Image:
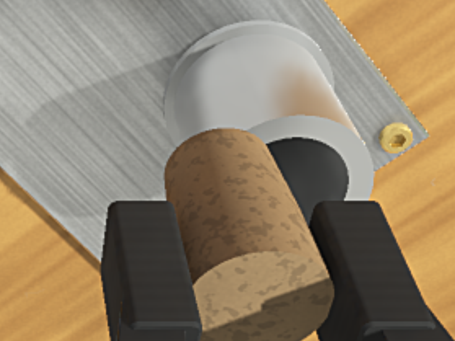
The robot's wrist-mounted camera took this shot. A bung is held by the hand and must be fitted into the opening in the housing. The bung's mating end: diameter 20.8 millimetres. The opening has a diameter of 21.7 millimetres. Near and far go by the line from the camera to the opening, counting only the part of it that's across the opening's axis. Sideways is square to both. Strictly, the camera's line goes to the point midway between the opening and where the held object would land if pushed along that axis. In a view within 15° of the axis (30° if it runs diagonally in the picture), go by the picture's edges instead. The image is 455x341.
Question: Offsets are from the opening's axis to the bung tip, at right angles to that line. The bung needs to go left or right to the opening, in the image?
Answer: Right
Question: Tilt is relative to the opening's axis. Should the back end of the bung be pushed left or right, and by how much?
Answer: Right, 2°
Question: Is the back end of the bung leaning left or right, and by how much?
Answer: Left, 2°
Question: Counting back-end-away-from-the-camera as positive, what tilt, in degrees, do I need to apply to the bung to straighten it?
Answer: -6 degrees
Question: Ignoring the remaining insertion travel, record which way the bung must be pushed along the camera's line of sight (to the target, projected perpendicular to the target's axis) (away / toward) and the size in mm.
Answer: Away, 14.4 mm
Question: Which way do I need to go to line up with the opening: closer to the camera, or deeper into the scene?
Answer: Deeper into the scene.
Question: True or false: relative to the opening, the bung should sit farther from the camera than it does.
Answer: True
